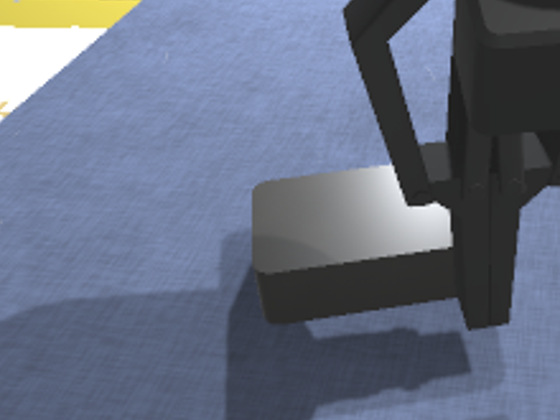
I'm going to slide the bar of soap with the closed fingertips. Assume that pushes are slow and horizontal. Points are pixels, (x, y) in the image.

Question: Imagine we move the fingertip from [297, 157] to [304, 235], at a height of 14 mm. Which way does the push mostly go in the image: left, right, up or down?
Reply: down

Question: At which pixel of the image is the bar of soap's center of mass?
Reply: [369, 235]

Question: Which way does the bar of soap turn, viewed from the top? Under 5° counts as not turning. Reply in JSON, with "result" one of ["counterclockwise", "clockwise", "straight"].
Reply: {"result": "counterclockwise"}
